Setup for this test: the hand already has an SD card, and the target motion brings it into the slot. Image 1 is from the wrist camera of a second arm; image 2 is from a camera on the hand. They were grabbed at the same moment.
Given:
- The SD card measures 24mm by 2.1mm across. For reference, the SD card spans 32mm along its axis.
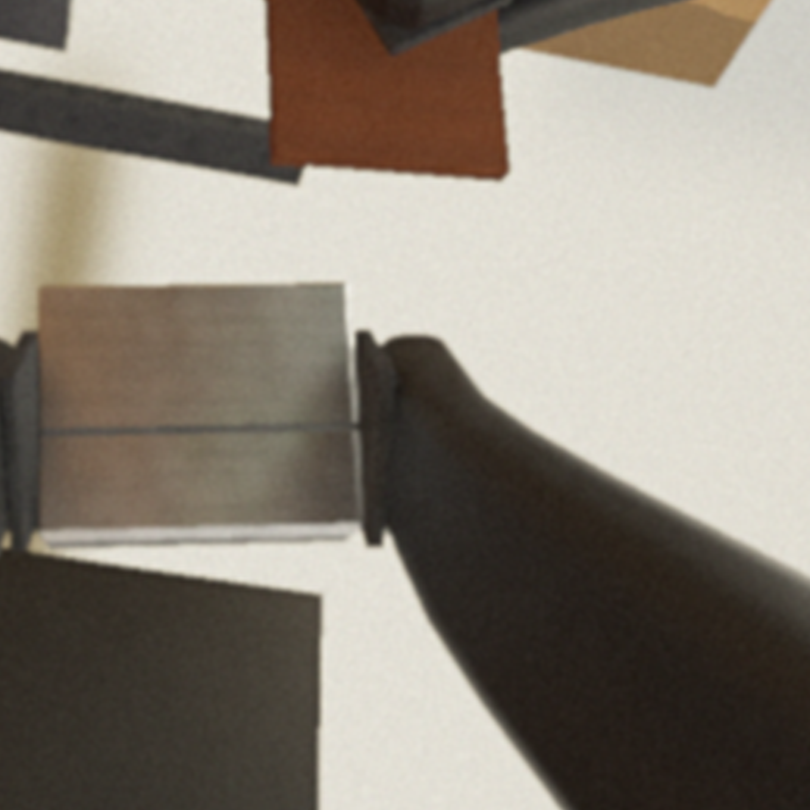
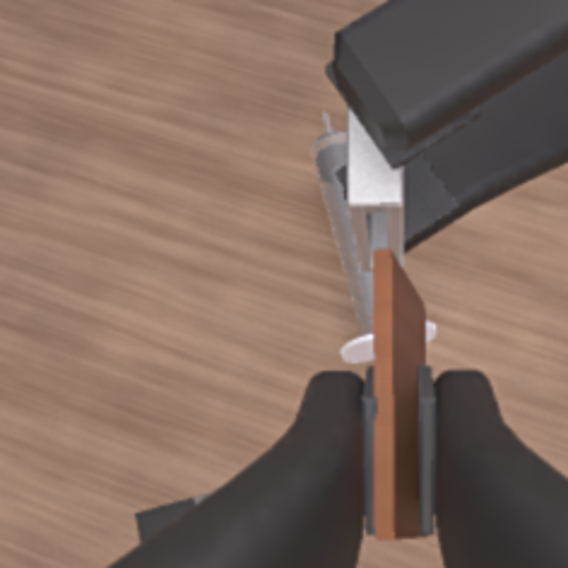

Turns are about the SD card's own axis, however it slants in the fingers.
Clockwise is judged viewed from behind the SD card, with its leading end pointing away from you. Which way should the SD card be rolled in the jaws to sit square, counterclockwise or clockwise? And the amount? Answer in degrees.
Clockwise, 10 degrees
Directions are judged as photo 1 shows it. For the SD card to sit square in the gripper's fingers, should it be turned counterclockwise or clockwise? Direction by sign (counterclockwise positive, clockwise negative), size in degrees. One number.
10
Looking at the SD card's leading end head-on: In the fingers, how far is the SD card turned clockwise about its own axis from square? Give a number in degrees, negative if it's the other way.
10
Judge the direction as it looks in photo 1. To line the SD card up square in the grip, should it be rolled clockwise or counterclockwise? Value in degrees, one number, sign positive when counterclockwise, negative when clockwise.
10
